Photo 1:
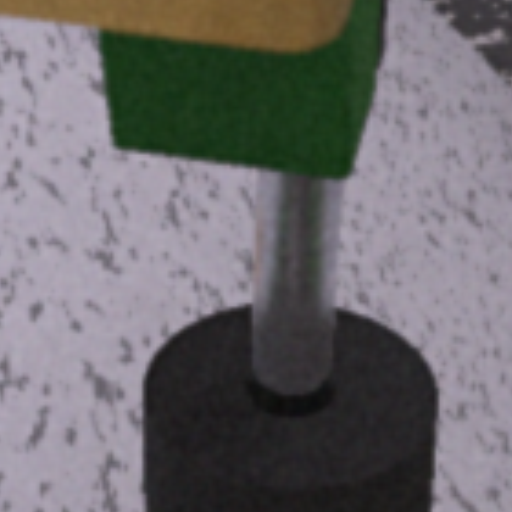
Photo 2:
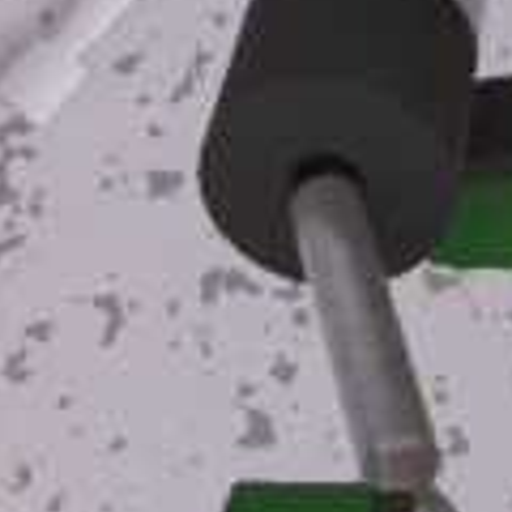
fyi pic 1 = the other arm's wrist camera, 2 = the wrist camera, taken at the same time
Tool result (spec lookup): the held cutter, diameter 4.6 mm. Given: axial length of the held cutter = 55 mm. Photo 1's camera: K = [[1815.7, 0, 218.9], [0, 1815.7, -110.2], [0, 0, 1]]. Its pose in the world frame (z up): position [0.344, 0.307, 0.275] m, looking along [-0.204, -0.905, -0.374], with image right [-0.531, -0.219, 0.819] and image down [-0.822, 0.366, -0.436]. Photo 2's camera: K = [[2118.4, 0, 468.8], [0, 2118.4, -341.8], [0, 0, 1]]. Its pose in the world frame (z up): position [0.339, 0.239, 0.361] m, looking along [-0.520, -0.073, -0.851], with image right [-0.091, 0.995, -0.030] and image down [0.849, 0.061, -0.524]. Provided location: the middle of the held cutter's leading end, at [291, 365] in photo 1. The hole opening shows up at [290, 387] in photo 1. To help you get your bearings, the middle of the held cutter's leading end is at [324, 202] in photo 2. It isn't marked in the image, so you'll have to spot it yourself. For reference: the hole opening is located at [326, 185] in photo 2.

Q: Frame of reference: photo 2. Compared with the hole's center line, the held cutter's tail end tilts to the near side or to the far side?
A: Near side
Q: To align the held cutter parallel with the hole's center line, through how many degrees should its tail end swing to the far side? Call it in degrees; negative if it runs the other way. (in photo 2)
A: 8
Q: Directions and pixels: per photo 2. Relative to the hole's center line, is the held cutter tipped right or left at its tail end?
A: Right
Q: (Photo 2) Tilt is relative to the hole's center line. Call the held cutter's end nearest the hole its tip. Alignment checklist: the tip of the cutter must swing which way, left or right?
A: right
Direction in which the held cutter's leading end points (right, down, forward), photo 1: [0.00, 0.75, 0.66]
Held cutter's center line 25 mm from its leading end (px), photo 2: [403, 476]
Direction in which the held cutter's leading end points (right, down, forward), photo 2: [-0.23, -0.36, 0.90]
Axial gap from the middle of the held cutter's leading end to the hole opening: 1.6 mm
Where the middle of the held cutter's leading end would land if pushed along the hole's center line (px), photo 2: [327, 185]
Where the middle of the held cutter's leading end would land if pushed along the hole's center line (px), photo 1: [290, 388]
